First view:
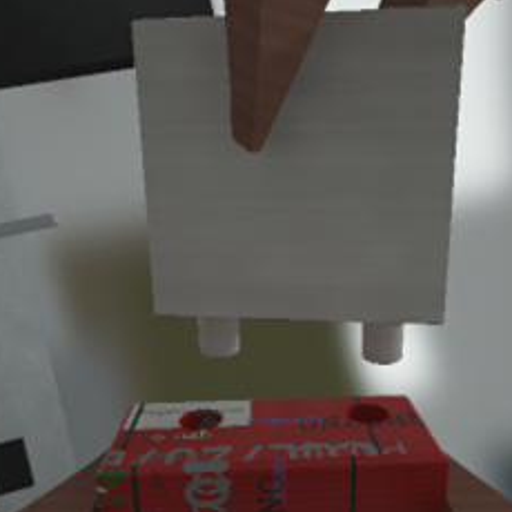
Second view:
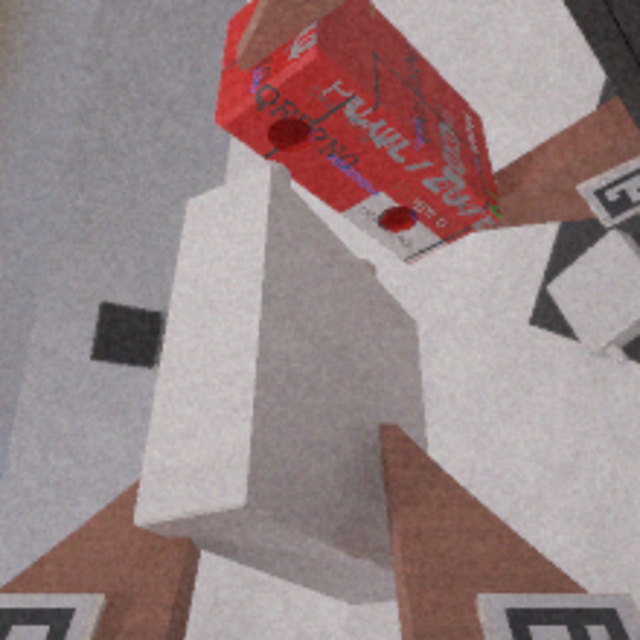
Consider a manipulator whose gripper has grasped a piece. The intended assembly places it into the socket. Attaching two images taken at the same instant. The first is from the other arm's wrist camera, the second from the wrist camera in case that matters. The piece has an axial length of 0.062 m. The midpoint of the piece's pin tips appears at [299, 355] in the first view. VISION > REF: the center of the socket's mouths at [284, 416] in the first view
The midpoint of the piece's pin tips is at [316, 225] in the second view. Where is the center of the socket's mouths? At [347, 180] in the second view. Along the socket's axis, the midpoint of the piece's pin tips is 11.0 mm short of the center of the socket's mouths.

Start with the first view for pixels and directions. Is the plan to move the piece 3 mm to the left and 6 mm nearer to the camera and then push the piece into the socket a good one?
Not yet. Roll the piece 11° anticlockwise, as seen from its tail end. Then make that move, and guide it straight in.
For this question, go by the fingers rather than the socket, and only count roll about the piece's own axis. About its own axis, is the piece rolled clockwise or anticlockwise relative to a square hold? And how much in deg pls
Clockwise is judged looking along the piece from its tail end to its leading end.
Anticlockwise, 31°
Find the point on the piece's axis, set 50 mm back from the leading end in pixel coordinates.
[298, 99]
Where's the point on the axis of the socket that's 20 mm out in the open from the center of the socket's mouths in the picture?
[283, 323]
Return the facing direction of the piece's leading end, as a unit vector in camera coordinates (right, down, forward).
[0.01, 0.96, 0.27]
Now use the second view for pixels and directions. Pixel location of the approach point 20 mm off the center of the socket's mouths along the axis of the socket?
[350, 257]
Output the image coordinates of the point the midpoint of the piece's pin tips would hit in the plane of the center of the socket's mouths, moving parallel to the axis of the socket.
[316, 184]
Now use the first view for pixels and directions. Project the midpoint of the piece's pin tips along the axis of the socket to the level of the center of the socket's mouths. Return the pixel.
[299, 403]
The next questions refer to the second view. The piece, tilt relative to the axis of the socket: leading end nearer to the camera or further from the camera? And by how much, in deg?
Nearer, 1°
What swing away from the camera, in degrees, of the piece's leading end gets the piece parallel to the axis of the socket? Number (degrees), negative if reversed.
1
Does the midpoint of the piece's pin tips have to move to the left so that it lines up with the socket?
No
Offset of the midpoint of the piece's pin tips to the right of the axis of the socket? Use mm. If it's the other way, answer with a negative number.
-6
